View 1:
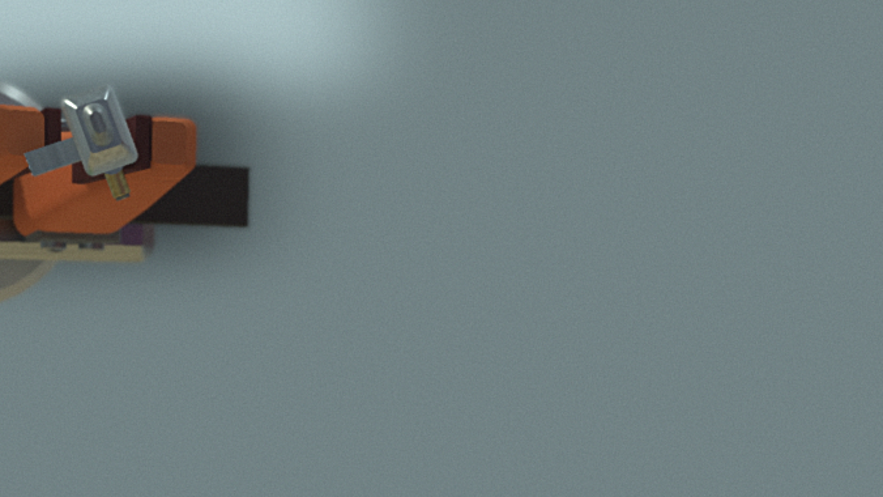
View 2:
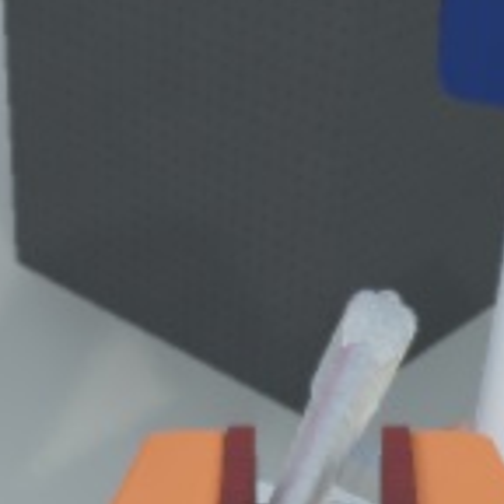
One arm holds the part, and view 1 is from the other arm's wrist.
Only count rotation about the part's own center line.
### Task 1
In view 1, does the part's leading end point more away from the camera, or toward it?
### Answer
Toward
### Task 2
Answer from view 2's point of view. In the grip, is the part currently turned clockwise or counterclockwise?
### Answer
Clockwise
